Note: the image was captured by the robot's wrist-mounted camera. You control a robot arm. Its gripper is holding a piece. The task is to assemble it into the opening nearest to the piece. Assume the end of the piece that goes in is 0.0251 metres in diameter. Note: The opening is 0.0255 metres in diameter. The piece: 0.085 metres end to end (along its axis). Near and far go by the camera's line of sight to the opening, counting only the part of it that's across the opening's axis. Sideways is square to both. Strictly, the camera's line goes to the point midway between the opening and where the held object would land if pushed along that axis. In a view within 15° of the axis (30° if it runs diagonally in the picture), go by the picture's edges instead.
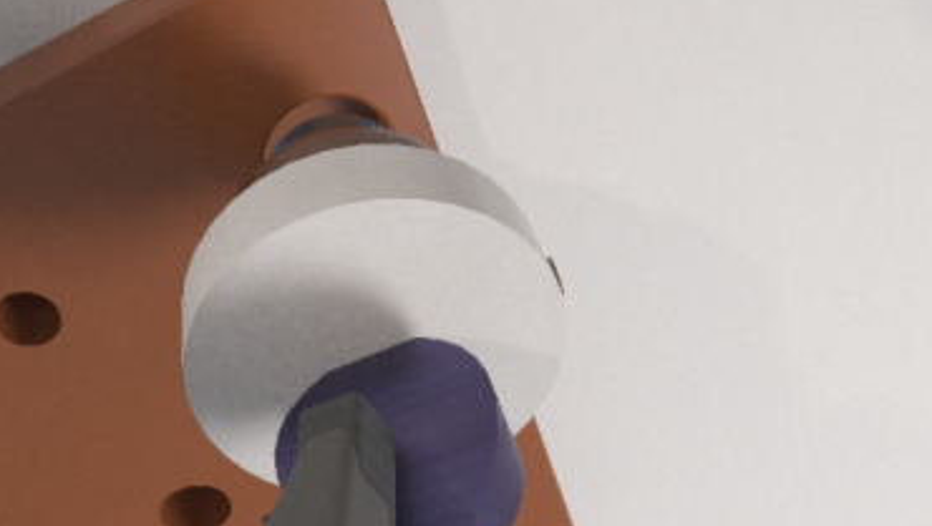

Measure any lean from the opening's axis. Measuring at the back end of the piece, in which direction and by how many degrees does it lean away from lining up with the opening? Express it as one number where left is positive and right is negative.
+6.7°
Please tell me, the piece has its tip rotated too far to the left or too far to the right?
Too far to the right.
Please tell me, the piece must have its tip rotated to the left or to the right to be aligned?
To the left.
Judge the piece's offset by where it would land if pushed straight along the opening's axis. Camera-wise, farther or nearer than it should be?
Nearer
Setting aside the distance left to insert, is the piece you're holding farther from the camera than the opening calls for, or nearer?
Nearer
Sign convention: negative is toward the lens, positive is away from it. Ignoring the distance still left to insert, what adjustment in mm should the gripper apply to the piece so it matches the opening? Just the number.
5.0
